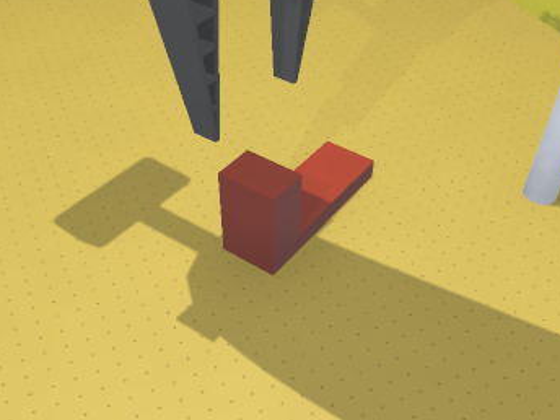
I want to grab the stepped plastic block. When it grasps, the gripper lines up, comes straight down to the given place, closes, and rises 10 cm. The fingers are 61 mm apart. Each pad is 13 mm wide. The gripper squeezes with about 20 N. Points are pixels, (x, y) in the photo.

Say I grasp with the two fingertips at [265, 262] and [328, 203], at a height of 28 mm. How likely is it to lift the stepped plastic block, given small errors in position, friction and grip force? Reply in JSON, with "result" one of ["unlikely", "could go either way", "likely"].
{"result": "could go either way"}
